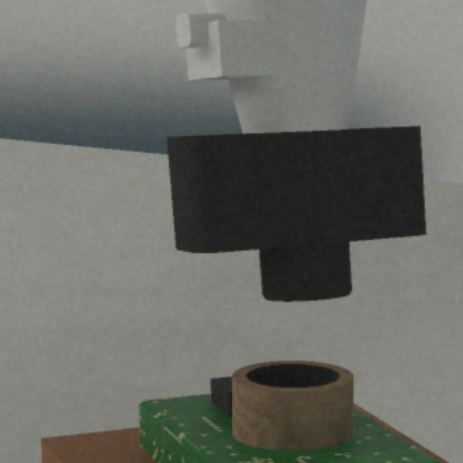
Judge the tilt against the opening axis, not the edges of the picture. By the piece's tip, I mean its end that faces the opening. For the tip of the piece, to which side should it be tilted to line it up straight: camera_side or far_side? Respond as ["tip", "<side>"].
["tip", "far_side"]

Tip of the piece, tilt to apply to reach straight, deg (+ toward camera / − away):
-5.8°

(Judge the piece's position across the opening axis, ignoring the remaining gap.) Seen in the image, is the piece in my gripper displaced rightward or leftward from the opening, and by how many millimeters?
Rightward, 2.6 mm

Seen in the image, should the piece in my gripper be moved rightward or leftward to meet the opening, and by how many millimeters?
Leftward, 2.6 mm

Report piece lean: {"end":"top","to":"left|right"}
{"end":"top","to":"left"}

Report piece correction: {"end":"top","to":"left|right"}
{"end":"top","to":"right"}

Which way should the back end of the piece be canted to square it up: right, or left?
It should be canted right.
